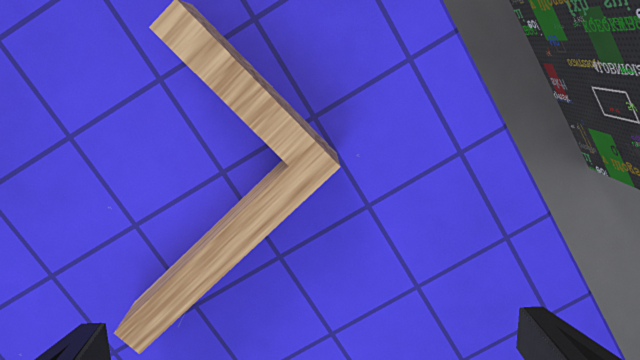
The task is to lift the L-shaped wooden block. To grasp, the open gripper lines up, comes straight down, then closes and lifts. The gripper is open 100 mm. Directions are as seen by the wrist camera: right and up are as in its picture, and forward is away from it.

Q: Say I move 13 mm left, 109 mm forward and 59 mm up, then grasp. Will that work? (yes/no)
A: yes

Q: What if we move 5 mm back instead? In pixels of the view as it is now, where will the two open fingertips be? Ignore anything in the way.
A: (101, 349) and (524, 333)
